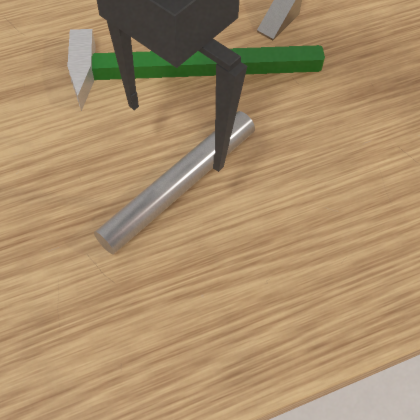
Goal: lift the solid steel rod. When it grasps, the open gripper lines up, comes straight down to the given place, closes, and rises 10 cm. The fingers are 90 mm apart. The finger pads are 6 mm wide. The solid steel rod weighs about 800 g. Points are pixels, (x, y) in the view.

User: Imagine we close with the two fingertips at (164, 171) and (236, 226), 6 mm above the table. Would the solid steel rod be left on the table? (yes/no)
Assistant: no
